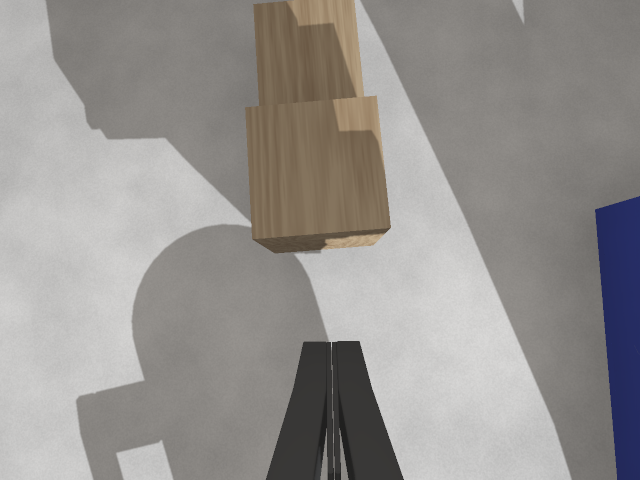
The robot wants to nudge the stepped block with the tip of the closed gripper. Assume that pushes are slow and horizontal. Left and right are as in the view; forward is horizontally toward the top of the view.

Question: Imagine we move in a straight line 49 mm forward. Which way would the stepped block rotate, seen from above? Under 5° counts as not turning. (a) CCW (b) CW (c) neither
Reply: c
